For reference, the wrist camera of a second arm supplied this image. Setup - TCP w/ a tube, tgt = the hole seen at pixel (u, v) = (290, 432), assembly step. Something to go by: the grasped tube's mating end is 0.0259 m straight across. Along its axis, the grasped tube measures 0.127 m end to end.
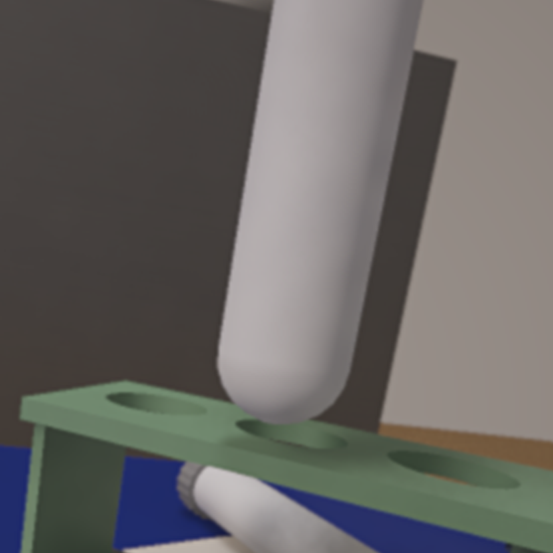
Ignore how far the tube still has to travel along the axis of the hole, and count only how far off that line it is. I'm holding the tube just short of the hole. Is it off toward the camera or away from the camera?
It's off toward the camera.
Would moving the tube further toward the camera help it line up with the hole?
No
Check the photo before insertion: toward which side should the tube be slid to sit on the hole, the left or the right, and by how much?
The right, 4.4 mm
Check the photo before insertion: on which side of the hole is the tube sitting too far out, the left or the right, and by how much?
The left, 4.4 mm
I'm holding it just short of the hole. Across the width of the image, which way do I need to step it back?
To the right.
